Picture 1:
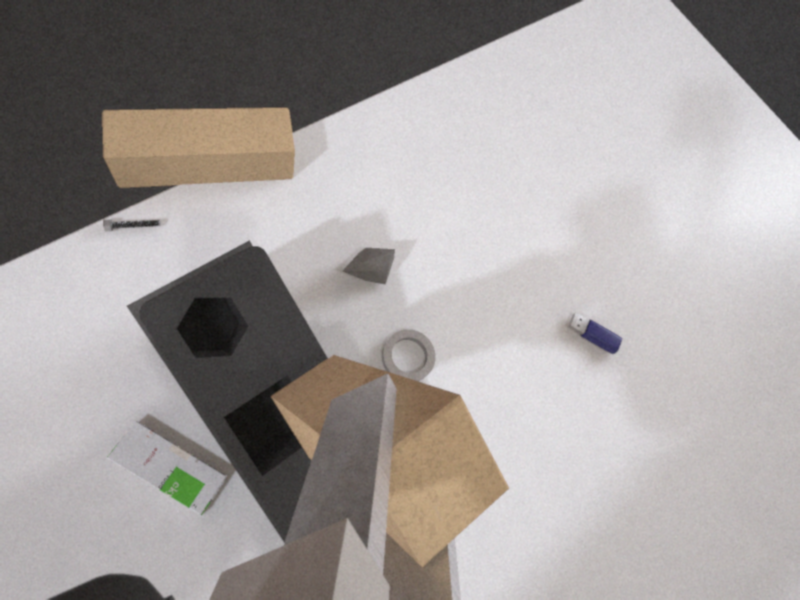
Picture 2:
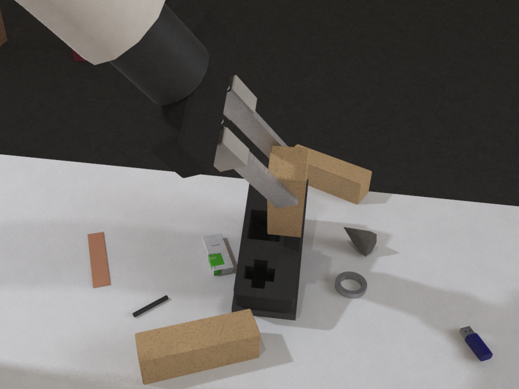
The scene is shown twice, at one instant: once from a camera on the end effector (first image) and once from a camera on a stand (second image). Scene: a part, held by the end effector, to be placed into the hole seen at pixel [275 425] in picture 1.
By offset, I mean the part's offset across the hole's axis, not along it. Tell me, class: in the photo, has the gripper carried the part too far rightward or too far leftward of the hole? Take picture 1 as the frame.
It has carried it too far rightward.
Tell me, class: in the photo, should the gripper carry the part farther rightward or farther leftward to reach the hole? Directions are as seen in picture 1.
It should carry it farther leftward.
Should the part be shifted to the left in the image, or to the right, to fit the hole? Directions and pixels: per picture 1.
It should be shifted to the left.
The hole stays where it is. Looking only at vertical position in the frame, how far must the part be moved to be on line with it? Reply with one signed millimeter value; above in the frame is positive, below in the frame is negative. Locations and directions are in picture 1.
-11 mm
